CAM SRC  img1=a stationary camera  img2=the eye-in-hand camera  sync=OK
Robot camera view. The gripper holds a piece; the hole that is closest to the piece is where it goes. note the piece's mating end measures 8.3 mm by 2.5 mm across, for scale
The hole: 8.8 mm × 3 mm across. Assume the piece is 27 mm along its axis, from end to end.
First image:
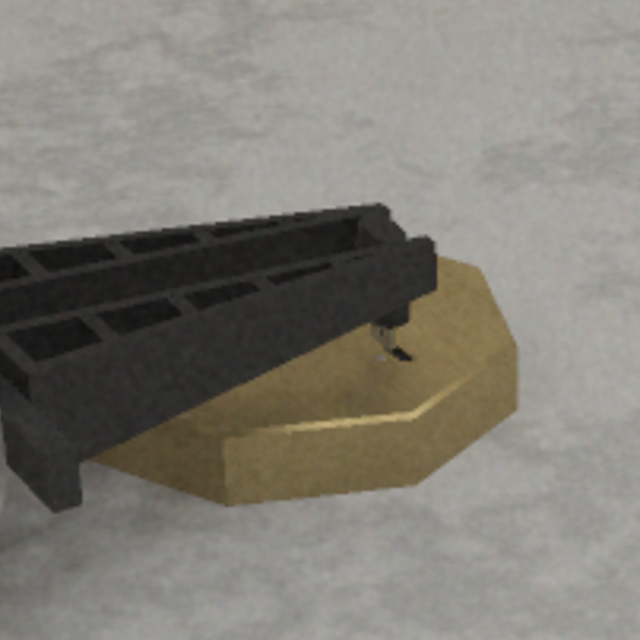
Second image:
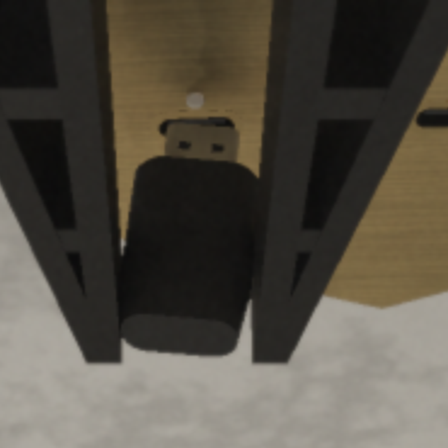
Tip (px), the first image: (383, 340)
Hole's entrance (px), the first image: (398, 353)
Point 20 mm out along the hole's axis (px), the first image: (395, 266)
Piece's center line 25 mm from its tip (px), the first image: (382, 236)
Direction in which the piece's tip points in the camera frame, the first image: [-0.09, 0.82, 0.57]
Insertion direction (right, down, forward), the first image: [-0.05, 0.87, 0.49]
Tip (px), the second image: (203, 131)
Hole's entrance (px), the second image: (196, 127)
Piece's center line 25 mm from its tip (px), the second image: (181, 319)
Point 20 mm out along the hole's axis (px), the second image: (197, 274)
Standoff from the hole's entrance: 3 mm
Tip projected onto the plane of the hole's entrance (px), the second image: (203, 107)
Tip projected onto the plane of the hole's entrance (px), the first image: (383, 355)
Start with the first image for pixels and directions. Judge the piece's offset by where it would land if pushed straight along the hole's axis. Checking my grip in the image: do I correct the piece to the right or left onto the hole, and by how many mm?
Right, 3 mm
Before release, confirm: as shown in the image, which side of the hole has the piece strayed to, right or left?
Left
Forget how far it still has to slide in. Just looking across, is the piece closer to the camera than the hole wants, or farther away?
closer
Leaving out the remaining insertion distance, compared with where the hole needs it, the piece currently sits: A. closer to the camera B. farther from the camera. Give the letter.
A
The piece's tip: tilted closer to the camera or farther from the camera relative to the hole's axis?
Farther
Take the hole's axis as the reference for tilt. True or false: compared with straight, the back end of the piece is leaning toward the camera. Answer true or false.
true
